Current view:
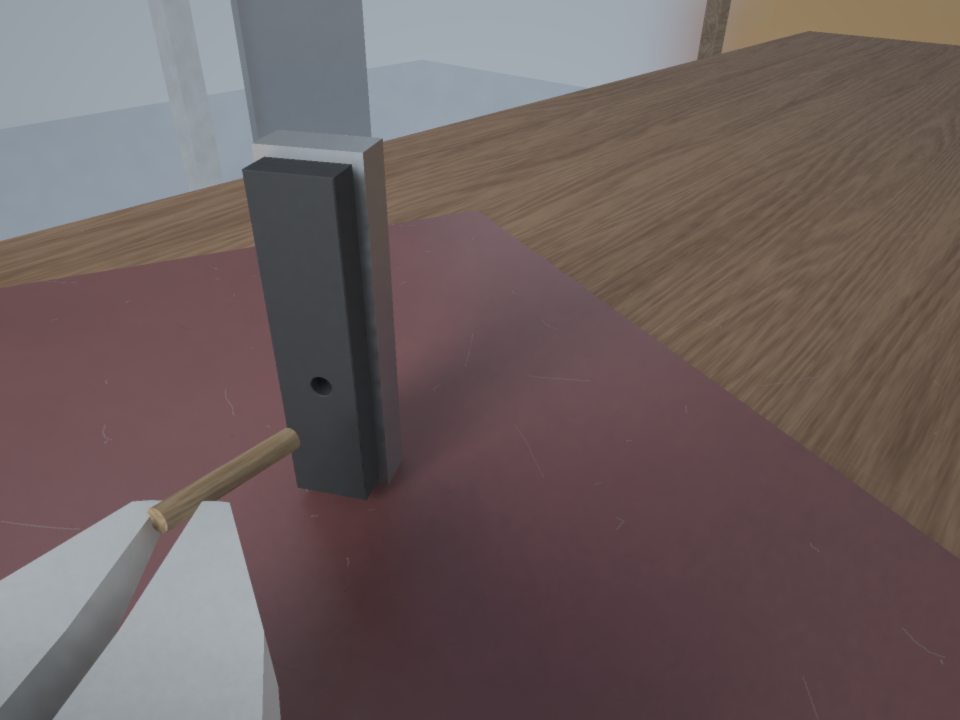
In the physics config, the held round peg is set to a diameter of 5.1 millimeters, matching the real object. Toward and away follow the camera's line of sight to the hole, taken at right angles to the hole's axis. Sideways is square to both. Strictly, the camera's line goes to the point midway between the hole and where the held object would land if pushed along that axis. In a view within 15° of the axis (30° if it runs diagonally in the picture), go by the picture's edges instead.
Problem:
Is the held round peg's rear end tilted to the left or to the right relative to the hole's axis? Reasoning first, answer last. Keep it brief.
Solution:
Tip at (290, 438)
30 mm back along its center line: (169, 513)
If it were straight, that would be at (212, 544)
The difference has a component of 53.5 px to the left
At about 5.83 px/mm, that's 53.5 / 5.83 = 9.2 mm
Its rear end leans asin(9.2 / 30) = 18° that way, so its tip points to the right
Answer: Left
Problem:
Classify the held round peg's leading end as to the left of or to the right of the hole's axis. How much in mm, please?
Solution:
1.5 mm right
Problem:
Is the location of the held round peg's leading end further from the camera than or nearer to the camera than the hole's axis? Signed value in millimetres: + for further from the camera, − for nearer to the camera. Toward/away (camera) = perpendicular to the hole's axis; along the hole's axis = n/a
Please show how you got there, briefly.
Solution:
Tip at (290, 438), hole at (321, 386)
Gap along the axis ≈ 20.3 mm
Pushed straight in, it lands at (330, 385)
Its miss has a component of 6.4 px nearer to the camera
Scale that way ≈ 3.14 px/mm
Offset = 6.4 / 3.14 = 2.0 mm
Answer: -2.0
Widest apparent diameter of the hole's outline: 23 px
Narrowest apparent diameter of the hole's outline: 16 px
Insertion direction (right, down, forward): [0.23, -0.52, 0.82]
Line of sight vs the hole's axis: 43°
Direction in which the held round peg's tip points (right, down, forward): [0.49, -0.34, 0.80]
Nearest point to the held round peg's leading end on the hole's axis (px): (281, 439)
